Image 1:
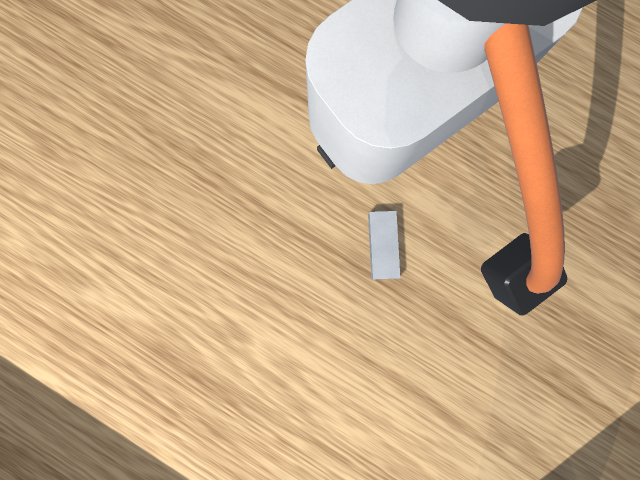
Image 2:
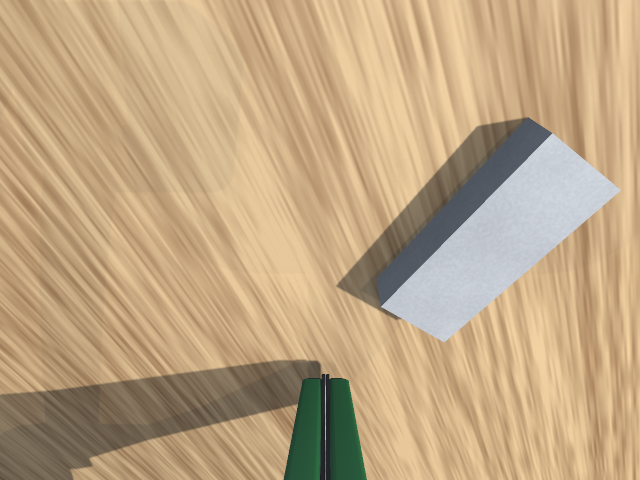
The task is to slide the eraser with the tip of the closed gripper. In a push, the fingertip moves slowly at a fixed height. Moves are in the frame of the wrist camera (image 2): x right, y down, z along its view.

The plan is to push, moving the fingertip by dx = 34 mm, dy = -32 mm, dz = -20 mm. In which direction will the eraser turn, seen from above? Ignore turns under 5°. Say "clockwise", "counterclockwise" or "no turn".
counterclockwise
